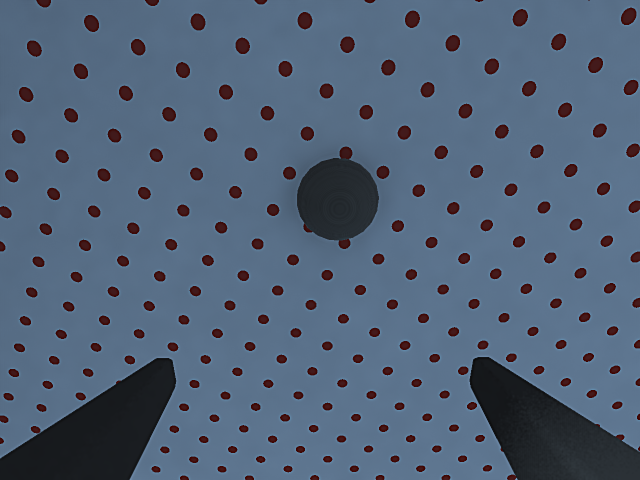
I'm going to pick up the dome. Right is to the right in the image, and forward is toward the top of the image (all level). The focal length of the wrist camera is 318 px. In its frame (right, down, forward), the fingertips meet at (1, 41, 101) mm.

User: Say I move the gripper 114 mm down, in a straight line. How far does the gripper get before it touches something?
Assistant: All the way

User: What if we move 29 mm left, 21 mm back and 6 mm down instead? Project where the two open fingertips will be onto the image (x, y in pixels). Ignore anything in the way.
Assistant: (108, 407) and (371, 407)

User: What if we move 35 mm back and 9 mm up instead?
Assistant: (177, 479) and (467, 479)

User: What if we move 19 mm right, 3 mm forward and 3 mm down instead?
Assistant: (235, 355) and (526, 354)
